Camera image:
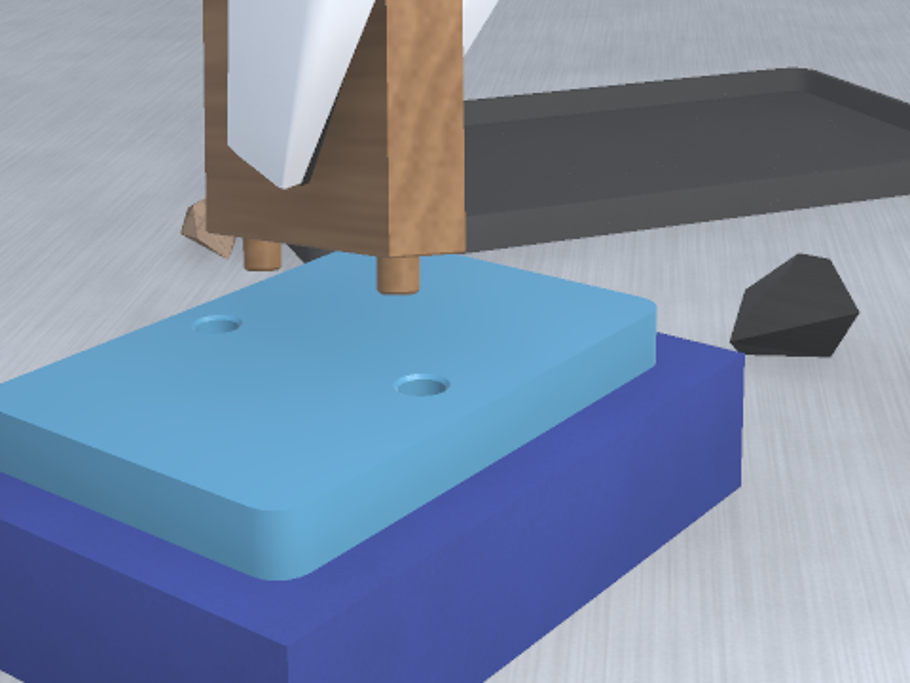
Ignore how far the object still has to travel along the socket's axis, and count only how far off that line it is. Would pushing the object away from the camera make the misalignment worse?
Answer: Yes

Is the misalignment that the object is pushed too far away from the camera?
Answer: Yes

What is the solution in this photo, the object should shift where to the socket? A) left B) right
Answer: A

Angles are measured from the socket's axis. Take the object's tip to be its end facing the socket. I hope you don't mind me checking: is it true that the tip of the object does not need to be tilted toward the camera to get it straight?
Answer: Yes
